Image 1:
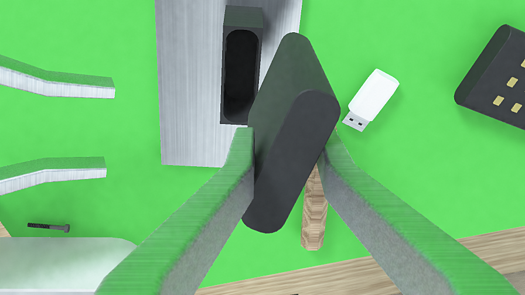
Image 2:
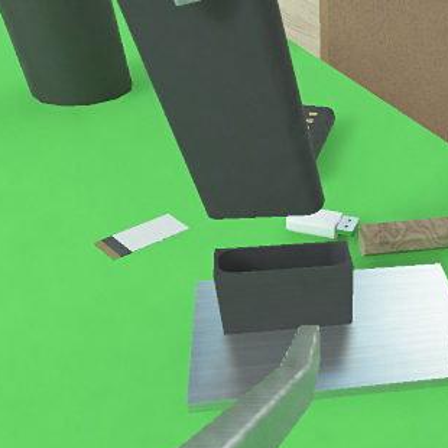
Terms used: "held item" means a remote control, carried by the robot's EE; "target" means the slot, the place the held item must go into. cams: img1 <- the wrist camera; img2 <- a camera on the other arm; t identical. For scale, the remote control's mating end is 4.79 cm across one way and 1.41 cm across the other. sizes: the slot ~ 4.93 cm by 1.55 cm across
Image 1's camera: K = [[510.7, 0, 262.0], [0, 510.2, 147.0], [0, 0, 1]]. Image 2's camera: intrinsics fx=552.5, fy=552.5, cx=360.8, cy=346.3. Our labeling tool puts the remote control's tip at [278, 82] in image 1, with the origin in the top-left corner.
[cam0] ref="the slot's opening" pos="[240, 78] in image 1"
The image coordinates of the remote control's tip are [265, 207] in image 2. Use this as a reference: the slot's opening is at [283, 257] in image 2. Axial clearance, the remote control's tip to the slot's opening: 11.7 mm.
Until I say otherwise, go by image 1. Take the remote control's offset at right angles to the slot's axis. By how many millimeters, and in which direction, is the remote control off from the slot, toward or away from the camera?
3.2 mm toward the camera

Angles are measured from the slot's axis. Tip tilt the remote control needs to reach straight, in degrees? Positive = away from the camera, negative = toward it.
-12°

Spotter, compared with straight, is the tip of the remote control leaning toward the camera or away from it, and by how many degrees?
Away from the camera, 12°

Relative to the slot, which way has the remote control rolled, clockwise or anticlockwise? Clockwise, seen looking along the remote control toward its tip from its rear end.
clockwise

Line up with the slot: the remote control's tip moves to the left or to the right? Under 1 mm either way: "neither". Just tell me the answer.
left

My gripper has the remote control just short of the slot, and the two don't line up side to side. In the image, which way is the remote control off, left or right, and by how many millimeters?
Right, 18.1 mm

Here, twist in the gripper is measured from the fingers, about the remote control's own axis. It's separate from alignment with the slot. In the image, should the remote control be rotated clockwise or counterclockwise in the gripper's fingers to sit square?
counterclockwise

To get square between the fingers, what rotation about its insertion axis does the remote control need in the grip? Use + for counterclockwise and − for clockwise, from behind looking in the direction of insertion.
23°

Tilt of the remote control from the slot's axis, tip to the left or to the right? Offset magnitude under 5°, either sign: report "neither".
neither
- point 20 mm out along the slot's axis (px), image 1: [239, 98]
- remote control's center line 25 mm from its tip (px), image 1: [280, 98]
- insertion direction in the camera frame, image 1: [-0.02, -0.55, 0.83]
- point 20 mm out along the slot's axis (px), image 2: [279, 210]
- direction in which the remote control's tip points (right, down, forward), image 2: [0.16, 0.68, 0.72]
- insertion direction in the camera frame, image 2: [-0.03, 0.73, 0.68]
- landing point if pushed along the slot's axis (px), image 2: [268, 233]
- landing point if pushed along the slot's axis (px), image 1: [277, 71]

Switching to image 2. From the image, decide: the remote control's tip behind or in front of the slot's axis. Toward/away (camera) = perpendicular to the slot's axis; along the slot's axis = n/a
behind
